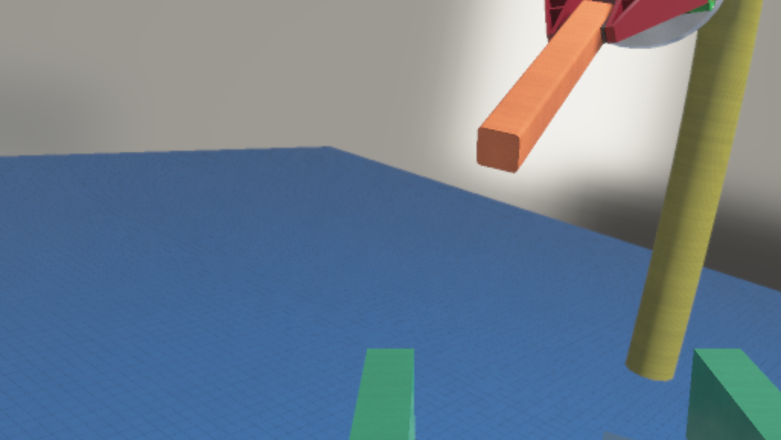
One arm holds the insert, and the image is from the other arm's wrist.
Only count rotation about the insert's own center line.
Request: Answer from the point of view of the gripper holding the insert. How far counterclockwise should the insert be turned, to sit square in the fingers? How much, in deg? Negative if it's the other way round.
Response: -17
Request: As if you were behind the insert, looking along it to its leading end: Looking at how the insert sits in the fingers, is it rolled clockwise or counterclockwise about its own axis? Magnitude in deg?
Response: Counterclockwise, 17 degrees
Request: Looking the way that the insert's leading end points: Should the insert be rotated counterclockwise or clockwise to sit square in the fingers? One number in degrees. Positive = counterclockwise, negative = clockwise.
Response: -17
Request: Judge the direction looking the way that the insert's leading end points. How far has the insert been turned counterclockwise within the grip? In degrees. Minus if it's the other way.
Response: 17
